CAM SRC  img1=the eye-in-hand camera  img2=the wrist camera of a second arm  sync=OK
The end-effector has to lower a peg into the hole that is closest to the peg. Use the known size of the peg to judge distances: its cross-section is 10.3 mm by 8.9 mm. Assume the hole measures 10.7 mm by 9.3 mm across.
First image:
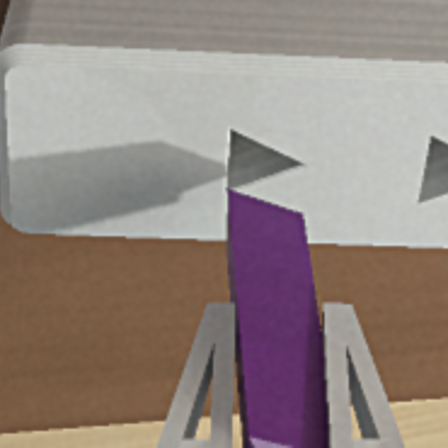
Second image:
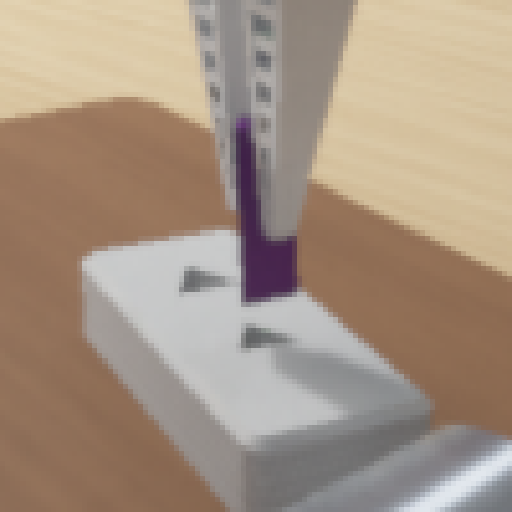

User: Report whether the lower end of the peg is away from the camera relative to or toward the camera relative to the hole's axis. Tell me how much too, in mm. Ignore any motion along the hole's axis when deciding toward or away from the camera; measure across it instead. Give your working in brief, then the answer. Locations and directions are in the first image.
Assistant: The first image: leading end at (252, 213), hole at (253, 163)
The second image: leading end at (261, 297), hole at (261, 337)
Let g be the gap along the axis, d the offset away from the first image's camera, and s the offset to the right in the first image
s ≈ -0.1 mm
In the first image it looks 5.4 mm out along the axis: 0.75 g + 0.66 d = 5.4
In the second image it looks 0.1 mm across the axis (right is positive): 0.88 d - 0.47 s = 0.1
Solving: g = 7.1 mm, d = 0.1 mm
So: away, 0.1 mm
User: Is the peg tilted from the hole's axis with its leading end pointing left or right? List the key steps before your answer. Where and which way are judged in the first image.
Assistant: Leading end at (252, 213)
20 mm back along its center line: (269, 380)
If it were straight, that would be at (249, 380)
The difference has a component of 20.3 px right
At about 9.89 px/mm, that's 20.3 / 9.89 = 2.1 mm
Its back end leans asin(2.1 / 20) = 6° that way, so its leading end points left
So: left
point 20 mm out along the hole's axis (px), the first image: (251, 315)
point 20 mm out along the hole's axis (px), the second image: (261, 222)
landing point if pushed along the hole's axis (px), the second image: (261, 337)
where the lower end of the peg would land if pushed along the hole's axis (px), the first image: (252, 163)
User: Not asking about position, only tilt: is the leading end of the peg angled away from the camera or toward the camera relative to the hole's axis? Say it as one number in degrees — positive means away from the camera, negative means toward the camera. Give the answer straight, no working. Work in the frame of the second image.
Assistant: -5
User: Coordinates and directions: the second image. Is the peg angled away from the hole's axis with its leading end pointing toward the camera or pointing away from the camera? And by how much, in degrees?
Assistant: toward, 5 degrees
